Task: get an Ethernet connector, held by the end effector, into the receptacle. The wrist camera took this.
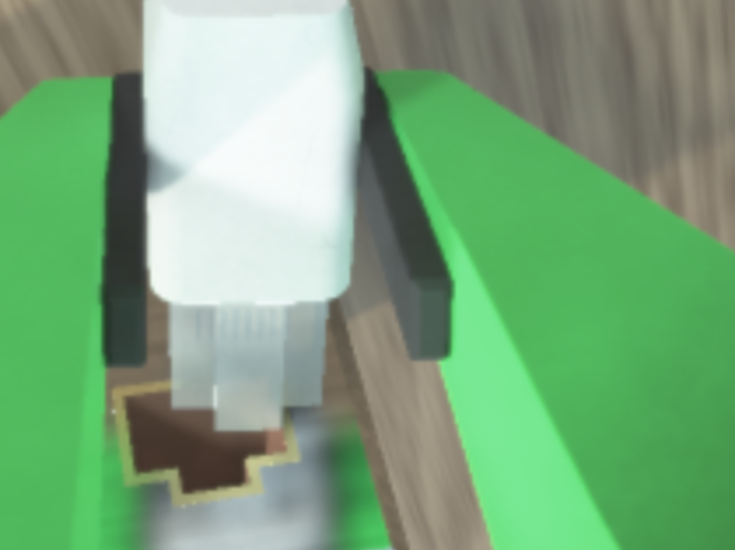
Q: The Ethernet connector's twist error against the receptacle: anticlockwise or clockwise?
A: The twist error is clockwise.

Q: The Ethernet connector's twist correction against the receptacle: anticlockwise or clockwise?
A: The twist correction is anticlockwise.

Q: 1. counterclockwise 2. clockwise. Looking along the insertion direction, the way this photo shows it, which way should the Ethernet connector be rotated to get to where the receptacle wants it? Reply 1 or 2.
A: 1

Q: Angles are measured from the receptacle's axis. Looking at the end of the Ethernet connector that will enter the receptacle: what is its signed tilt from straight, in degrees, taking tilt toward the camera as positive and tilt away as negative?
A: 7°

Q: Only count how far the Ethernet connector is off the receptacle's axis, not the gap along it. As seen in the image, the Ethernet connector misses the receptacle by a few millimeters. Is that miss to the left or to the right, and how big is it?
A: To the right, 3.1 mm

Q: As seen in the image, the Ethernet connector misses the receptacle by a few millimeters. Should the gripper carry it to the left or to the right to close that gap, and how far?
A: To the left, 3.1 mm

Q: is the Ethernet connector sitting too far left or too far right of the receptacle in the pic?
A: too far right

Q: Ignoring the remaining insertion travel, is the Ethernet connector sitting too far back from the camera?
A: Yes.

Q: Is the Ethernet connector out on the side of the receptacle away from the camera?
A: Yes

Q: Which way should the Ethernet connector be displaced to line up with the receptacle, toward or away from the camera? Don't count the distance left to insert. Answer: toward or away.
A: toward
